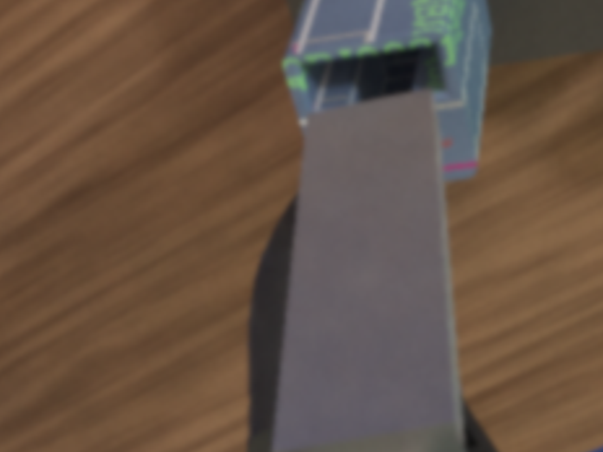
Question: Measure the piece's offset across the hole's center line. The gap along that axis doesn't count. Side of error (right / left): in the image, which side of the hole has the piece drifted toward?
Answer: Right
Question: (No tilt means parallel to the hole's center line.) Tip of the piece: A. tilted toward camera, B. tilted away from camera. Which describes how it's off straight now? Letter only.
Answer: B
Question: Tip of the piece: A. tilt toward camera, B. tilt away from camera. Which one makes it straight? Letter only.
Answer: A
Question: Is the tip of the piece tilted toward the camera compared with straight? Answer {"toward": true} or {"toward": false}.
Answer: {"toward": false}
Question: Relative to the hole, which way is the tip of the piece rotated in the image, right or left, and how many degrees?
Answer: Left, 5 degrees
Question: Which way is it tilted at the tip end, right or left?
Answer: left
